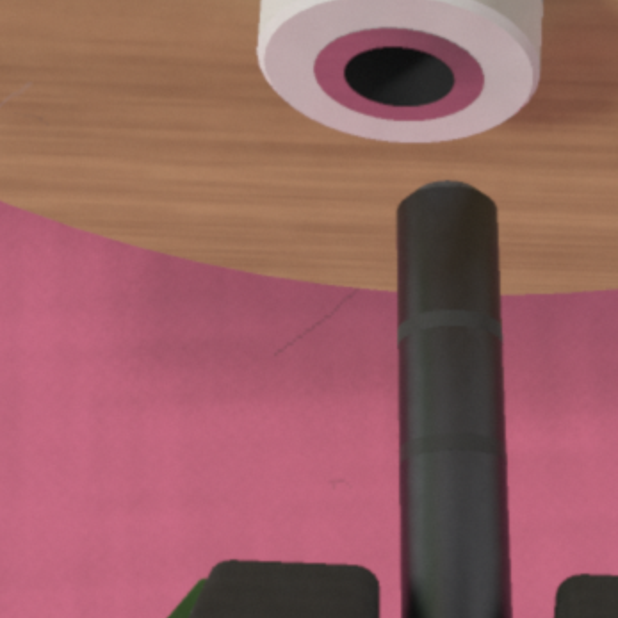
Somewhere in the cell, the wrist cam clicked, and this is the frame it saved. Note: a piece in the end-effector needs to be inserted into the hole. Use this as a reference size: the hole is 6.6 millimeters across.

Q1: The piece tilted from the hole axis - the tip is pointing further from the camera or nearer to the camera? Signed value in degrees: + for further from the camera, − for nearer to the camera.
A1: 6
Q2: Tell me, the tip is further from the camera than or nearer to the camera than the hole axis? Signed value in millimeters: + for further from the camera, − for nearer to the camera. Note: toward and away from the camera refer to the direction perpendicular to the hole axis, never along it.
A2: 4.6
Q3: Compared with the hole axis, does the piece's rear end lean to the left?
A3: no
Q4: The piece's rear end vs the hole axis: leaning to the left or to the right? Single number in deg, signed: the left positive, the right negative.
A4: -3
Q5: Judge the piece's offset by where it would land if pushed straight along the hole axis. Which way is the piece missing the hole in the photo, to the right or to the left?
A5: It's missing it to the right.
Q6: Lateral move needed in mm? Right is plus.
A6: -3.2 mm
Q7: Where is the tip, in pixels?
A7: [446, 199]
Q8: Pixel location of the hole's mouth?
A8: [399, 77]
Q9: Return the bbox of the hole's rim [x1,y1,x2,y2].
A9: [343, 45, 454, 106]
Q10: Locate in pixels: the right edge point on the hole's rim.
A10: [454, 81]
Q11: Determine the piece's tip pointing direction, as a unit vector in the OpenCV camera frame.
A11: [-0.02, -0.97, 0.25]
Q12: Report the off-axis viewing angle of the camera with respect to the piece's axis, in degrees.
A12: 59°
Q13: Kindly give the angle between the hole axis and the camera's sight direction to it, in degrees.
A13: 60°
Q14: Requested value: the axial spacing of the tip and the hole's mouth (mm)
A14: 5.3 mm
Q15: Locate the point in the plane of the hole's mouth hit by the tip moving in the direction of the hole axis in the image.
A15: [450, 120]
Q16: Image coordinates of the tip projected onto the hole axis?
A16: [394, 162]
